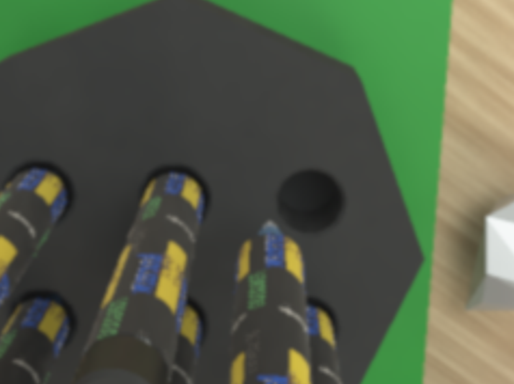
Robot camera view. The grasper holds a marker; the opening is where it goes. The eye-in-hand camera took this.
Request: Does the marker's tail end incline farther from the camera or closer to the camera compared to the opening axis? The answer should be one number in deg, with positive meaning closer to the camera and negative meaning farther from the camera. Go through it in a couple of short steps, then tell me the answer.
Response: If it were straight, the marker would be seen about 16° from end-on
It's seen about 20° from end-on
Its tail end leans 20 - 16 = 4° farther from the camera, so its leading end points closer to the camera
So: -4
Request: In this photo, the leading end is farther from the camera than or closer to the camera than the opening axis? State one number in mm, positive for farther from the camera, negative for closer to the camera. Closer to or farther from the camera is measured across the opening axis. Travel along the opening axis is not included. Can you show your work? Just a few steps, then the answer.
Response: Leading end at (269, 224), opening at (309, 202)
Gap along the axis ≈ 14.6 mm
Pushed straight in, it lands at (269, 208)
Its miss has a component of 1.3 px farther from the camera
Scale that way ≈ 3.84 px/mm
Offset = 1.3 / 3.84 = 0.3 mm
So: +0.3
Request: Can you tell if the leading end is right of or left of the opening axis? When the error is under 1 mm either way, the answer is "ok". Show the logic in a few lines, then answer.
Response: Leading end at (269, 224), opening at (309, 202)
Gap along the axis ≈ 14.6 mm
Pushed straight in, it lands at (269, 208)
Its miss has a component of 40.6 px left
Scale that way ≈ 3.98 px/mm
Offset = 40.6 / 3.98 = 10.2 mm
So: left
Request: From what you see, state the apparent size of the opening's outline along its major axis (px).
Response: 66 px
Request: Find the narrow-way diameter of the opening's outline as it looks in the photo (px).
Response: 63 px
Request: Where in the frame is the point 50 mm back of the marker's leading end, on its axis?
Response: (269, 310)
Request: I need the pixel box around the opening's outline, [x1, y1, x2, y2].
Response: [276, 170, 342, 234]
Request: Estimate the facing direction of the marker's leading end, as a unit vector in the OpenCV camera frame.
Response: [0.00, -0.34, 0.94]
